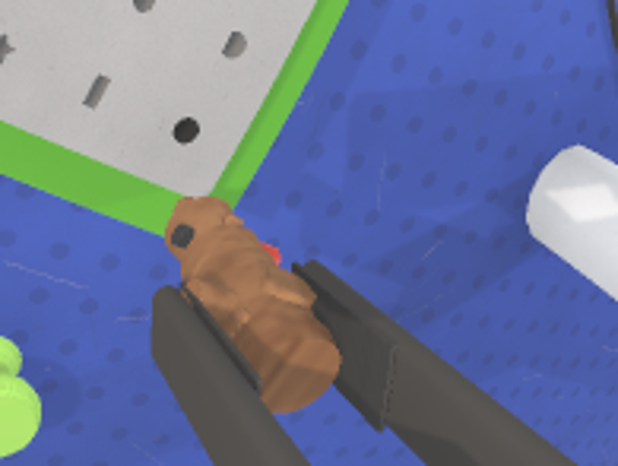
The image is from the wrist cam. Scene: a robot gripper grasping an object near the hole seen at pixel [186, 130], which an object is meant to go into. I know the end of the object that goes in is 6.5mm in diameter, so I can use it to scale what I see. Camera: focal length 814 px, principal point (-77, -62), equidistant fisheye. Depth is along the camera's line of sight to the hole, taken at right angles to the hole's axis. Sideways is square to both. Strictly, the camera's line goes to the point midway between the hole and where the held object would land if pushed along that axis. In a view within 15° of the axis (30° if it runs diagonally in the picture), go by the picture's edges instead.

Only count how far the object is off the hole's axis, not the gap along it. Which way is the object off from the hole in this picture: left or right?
left
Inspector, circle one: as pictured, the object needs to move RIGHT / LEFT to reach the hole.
Right
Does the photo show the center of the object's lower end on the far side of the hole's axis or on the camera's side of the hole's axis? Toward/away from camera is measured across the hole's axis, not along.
Far side
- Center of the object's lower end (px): (184, 205)
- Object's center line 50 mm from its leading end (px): (271, 338)
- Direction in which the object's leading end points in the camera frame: [-0.01, -0.16, 0.99]
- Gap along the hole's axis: 19 mm
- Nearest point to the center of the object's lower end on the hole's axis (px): (213, 163)
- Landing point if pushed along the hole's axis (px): (160, 169)
